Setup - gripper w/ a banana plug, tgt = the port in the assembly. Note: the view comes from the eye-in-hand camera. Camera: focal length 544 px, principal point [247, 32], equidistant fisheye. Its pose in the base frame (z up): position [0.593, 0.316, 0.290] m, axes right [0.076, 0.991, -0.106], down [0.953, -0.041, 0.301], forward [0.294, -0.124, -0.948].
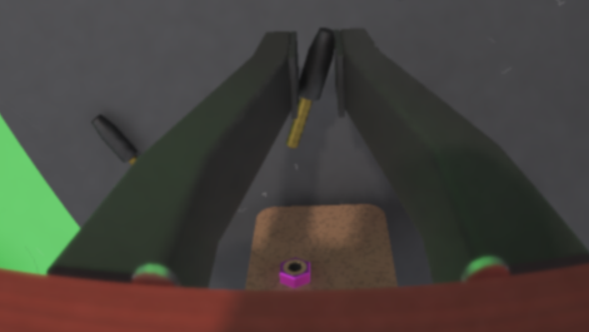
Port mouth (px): [294, 267]
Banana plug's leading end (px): [291, 145]
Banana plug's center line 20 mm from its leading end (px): [309, 88]
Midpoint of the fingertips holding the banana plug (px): [316, 57]
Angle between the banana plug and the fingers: 90°
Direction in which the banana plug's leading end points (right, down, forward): [-0.24, 0.92, 0.32]
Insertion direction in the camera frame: [0.08, 0.95, 0.29]
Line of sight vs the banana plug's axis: 61°
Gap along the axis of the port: 39 mm
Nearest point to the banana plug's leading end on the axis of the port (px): [290, 165]
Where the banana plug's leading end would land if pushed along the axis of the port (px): [295, 244]
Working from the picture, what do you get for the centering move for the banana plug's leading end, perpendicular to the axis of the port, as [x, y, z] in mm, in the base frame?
[0.0, 0.1, 11.7]
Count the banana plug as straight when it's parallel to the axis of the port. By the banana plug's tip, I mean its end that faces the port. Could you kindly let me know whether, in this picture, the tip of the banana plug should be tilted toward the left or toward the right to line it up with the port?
The tip should be tilted toward the right.
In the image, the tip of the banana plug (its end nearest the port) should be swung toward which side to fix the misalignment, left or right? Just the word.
right
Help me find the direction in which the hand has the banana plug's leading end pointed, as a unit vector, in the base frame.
[0.95, -0.31, -0.01]
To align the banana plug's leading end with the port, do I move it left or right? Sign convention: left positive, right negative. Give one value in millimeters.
1
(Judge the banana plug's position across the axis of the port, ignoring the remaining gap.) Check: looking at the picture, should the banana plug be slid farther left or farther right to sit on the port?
Farther left
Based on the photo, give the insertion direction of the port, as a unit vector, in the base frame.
[1.00, 0.00, 0.00]
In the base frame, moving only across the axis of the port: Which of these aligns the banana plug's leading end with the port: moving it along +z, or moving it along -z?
+z
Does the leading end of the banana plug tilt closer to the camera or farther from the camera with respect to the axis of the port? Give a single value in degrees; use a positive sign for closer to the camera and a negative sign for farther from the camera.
-1
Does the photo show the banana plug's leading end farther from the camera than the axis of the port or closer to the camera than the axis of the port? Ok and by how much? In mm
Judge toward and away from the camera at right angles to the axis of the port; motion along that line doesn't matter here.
12 mm farther
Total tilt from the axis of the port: 18°
